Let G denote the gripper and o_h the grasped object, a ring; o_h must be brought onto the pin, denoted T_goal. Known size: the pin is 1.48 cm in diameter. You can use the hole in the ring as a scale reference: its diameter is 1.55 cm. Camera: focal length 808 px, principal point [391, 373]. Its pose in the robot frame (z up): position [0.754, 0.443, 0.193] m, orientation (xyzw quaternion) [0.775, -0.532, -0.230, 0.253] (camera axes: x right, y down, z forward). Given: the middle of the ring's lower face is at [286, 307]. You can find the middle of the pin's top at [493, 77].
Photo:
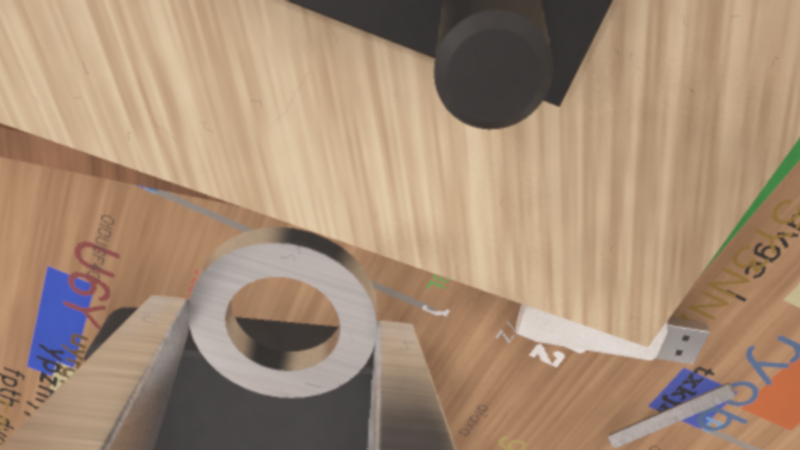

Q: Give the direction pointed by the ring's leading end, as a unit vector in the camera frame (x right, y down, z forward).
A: [0.02, -0.63, 0.78]

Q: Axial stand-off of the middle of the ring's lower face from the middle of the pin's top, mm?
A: 10 mm

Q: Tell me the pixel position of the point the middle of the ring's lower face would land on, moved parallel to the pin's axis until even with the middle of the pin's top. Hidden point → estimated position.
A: [299, 269]

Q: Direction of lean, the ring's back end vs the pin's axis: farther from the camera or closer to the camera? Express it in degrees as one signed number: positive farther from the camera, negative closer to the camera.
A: -2

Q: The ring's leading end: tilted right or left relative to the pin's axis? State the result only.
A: Left

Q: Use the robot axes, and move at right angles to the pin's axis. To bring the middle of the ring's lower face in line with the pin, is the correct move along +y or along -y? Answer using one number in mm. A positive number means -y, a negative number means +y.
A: 15

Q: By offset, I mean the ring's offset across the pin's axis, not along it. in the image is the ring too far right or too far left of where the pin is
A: too far left

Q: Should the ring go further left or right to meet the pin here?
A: right

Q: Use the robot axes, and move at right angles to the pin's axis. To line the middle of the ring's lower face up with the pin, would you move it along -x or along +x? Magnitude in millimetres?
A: +x, 36 mm

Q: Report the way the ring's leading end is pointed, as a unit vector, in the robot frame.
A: [-0.04, 0.06, -1.00]

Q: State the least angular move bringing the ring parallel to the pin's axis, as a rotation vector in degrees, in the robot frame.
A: [-3, -2, 0]

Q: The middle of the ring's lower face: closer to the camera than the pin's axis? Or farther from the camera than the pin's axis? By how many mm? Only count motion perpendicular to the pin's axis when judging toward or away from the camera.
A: Farther, 33 mm

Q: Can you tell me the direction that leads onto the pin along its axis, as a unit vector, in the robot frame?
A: [0.00, 0.00, -1.00]
